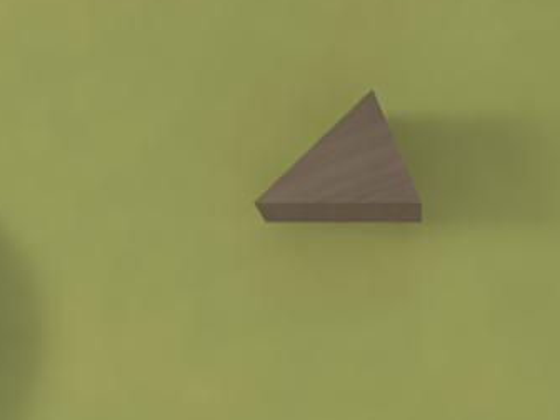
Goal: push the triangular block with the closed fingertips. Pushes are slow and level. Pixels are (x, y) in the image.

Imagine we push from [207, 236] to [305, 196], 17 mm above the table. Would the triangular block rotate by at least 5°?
No
